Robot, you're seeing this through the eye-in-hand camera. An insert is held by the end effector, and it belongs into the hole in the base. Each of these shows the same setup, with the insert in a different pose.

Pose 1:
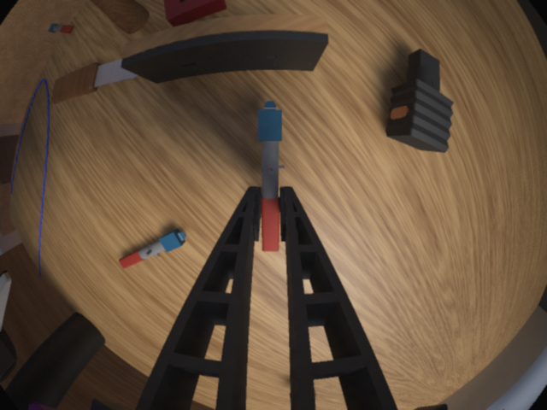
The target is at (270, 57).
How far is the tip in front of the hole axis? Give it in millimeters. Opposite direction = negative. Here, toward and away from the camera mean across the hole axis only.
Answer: 0.0
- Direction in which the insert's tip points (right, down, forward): [0.00, -0.96, -0.27]

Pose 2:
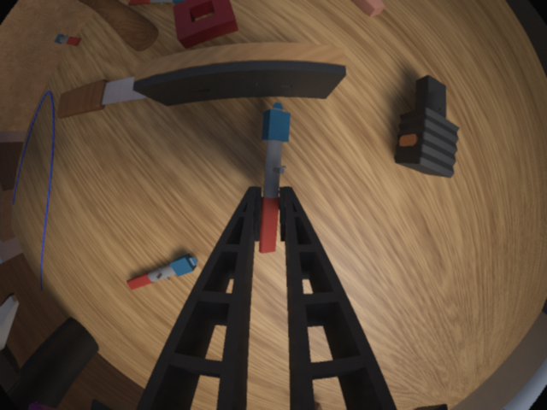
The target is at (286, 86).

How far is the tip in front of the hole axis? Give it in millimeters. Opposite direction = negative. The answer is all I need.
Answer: -1.0
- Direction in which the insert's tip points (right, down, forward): [0.07, -0.98, -0.21]

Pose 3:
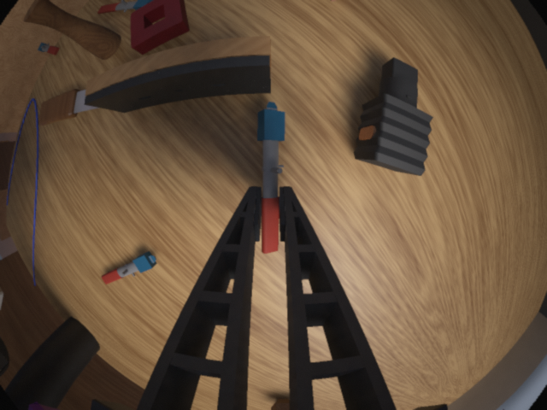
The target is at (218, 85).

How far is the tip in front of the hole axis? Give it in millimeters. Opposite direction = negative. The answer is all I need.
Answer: -2.6
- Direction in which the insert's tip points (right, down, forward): [0.01, -0.98, -0.22]

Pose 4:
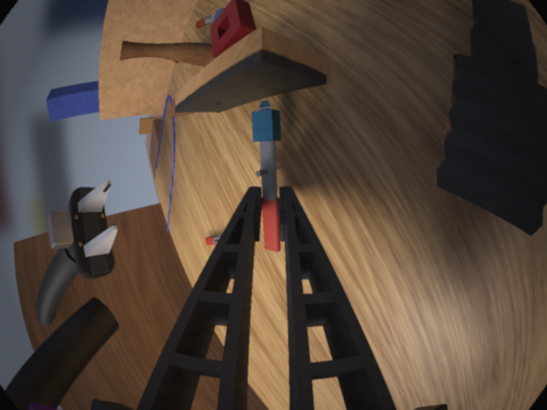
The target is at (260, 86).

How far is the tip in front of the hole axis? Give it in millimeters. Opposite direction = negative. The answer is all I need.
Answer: -1.0
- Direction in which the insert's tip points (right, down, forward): [-0.04, -0.95, -0.32]

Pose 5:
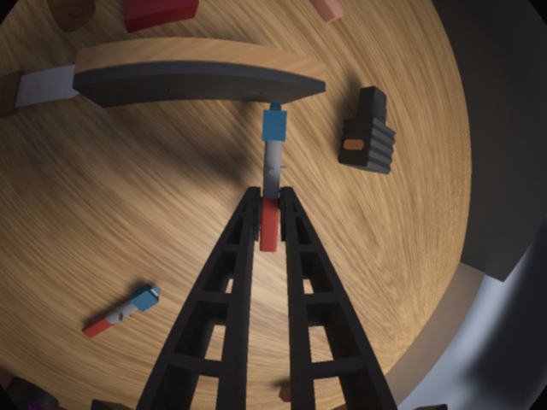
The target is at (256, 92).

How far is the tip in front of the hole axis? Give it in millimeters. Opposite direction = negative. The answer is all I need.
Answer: -5.4
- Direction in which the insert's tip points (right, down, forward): [0.05, -0.97, -0.25]

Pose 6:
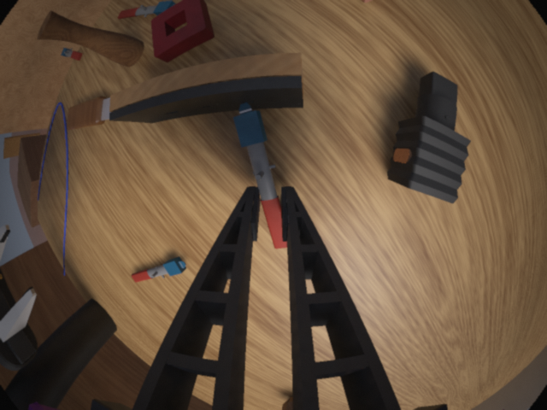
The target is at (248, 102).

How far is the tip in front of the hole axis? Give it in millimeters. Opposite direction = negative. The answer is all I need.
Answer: -0.6
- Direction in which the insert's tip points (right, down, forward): [-0.24, -0.90, -0.36]

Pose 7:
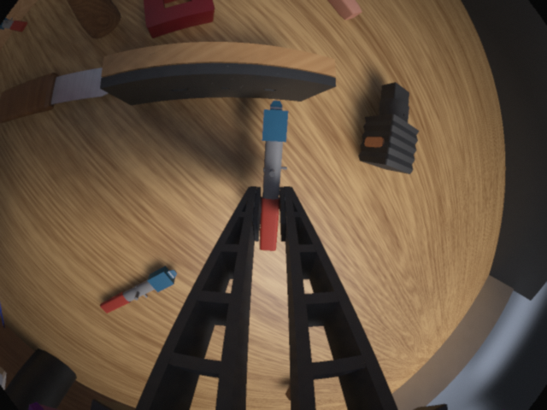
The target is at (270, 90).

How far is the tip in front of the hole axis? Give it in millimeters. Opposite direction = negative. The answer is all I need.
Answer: 2.0
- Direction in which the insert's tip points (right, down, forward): [0.06, -0.95, -0.32]

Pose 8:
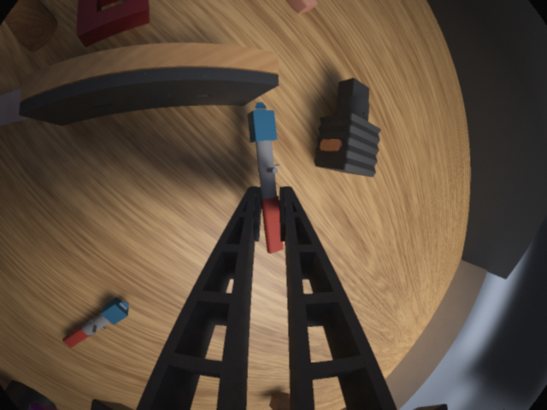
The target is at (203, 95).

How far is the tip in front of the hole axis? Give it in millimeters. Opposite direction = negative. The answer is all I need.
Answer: -13.9
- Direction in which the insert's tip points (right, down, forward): [-0.10, -0.97, -0.24]
